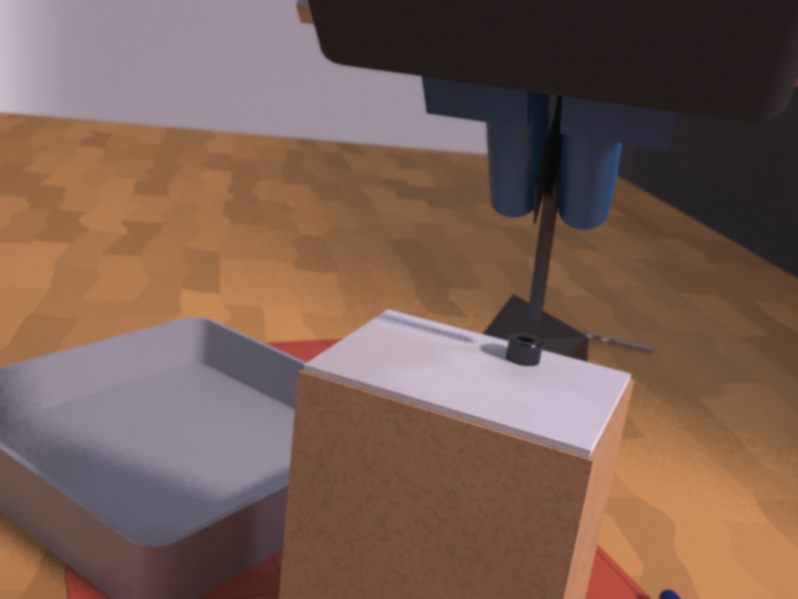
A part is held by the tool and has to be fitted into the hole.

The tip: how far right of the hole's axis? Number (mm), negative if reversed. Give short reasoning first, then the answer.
Tip at (534, 316), hole at (526, 339)
Gap along the axis ≈ 7.4 mm
Pushed straight in, it lands at (530, 340)
Its miss has a component of 4.3 px right
Scale that way ≈ 3.42 px/mm
Offset = 4.3 / 3.42 = 1.3 mm
Answer: +1.3

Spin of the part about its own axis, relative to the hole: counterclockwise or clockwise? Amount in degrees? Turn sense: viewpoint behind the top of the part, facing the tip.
Hard to tell from this view: somewhere between 2° counterclockwise and 31° counterclockwise. I'd look again from closer, or from another side.

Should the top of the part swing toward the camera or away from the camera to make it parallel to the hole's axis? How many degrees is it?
away, 14°

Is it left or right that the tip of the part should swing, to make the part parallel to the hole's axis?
left
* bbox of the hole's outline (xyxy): [518, 336, 534, 342]
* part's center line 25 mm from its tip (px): (545, 242)
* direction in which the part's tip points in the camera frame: [-0.03, 0.84, 0.55]
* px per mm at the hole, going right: 3.4
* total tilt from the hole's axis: 14°
